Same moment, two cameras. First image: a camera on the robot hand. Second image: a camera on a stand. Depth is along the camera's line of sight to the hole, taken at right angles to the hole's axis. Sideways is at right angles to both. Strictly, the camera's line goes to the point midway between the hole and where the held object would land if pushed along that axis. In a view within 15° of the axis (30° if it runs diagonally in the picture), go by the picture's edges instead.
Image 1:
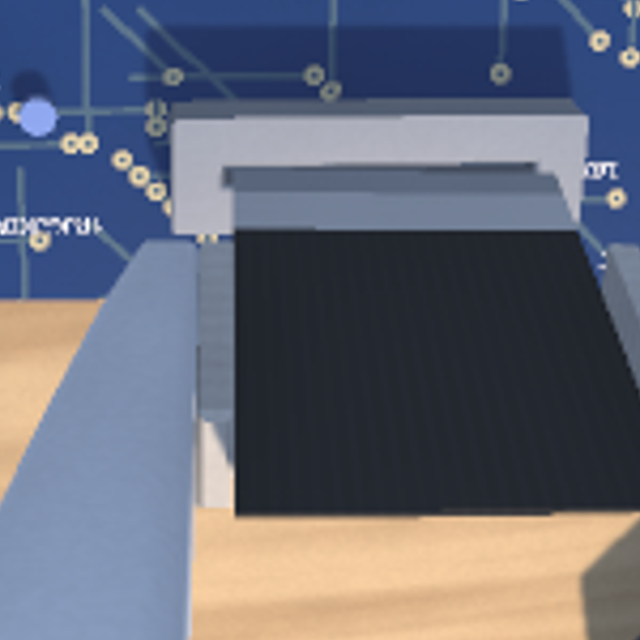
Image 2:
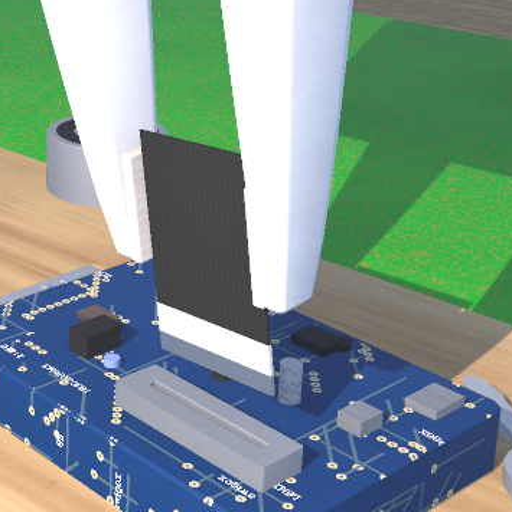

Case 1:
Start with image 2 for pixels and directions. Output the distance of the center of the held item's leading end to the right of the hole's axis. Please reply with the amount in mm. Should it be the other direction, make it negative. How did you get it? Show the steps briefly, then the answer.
Tip at (215,370), hole at (204,412)
Gap along the axis ≈ 7.6 mm
Pushed straight in, it lands at (214,406)
Its miss has a component of 8.8 px to the right
Scale that way ≈ 5.38 px/mm
Offset = 8.8 / 5.38 = 1.6 mm
Answer: +1.6

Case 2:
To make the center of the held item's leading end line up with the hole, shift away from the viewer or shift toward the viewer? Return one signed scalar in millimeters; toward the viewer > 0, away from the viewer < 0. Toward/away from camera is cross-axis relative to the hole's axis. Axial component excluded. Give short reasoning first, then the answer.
Image 2: tip at (215,370), hole at (204,412)
Image 1: tip at (395,175), hole at (382,174)
Let g be the gap along the axis, d the offset away from image 2's camera, and s the offset to the right in image 2
s ≈ 1.6 mm
In image 2 it looks 7.7 mm out along the axis: 0.87 g + 0.5 d = 7.7
In image 1 it looks 0.5 mm out along the axis: 0.39 g - 0.88 d - 0.26 s = 0.5
Solving: g = 7.5 mm, d = 2.3 mm
Answer: +2.3

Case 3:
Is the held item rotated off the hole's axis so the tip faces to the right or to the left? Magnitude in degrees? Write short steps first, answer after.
Tip at (215,370)
30 mm back along its center line: (202,223)
If it were straight, that would be at (223,221)
The difference has a component of 20.9 px to the left
At about 5.6 px/mm, that's 20.9 / 5.6 = 3.7 mm
Its rear end leans asin(3.7 / 30) = 7° that way, so its tip points to the right
Answer: 7° right

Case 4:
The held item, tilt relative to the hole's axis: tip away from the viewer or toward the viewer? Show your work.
If it were straight, the held item would be seen about 62° from end-on
It's seen about 60° from end-on
Its rear end leans 62 - 60 = 2° toward the viewer, so its tip points away from the viewer
Answer: away

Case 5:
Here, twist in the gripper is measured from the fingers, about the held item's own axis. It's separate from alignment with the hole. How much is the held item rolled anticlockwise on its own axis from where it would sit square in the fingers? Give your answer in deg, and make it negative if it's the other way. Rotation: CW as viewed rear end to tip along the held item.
0
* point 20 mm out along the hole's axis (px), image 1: (424,264)
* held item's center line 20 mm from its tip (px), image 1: (420,297)
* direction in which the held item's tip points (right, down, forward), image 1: [0.03, -0.46, 0.89]
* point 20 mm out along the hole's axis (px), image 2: (209,314)
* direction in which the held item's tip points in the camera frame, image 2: [0.12, 0.95, 0.27]
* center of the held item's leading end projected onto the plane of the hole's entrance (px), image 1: (380,145)
